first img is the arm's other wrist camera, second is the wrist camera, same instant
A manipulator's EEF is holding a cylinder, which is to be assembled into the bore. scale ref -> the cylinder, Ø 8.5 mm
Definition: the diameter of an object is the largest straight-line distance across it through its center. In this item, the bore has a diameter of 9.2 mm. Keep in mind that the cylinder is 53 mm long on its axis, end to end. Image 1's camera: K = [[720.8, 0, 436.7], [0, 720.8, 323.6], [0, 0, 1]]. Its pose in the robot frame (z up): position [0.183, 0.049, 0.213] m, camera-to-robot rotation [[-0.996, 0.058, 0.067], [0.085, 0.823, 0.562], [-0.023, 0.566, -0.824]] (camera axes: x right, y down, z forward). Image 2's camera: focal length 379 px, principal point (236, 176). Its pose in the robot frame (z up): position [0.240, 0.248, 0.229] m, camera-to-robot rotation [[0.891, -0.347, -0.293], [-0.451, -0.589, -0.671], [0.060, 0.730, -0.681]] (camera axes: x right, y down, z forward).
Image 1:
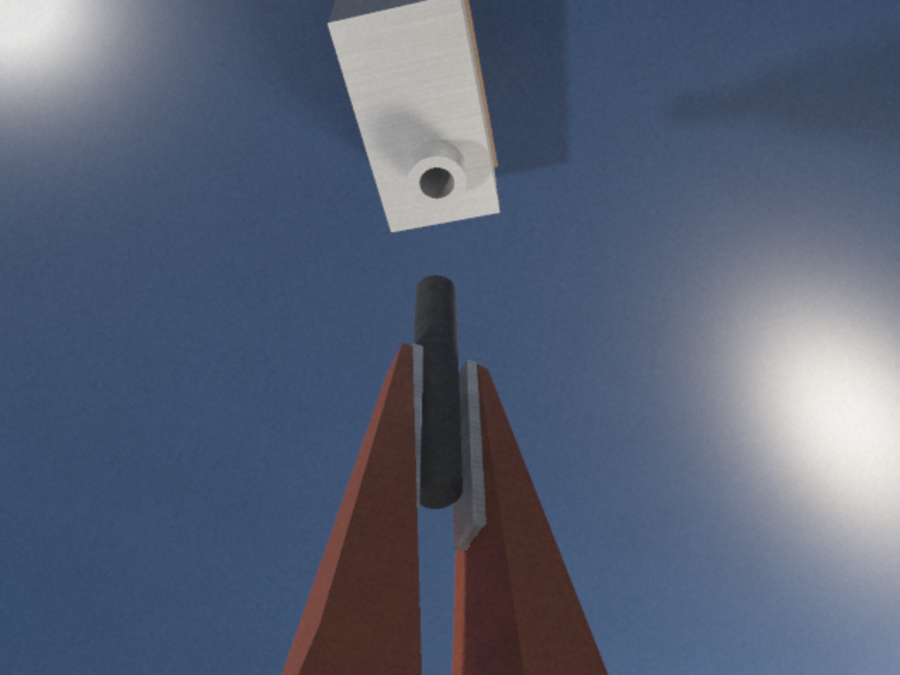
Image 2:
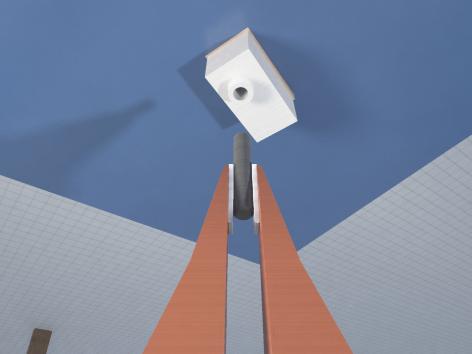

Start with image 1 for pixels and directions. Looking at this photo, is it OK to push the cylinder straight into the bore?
Yes. It's lined up and straight, so guide it straight in.
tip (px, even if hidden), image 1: (435, 288)
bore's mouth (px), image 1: (436, 183)
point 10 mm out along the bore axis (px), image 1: (436, 203)
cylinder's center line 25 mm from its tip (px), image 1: (435, 370)
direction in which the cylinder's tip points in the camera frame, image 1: [0.00, -0.65, 0.76]
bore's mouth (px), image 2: (240, 93)
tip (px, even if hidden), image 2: (241, 137)
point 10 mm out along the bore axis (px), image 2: (240, 102)
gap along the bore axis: 44.5 mm
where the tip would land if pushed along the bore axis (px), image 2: (241, 93)
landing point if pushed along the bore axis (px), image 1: (436, 183)
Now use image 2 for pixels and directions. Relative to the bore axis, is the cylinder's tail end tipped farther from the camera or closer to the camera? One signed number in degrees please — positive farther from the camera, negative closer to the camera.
0
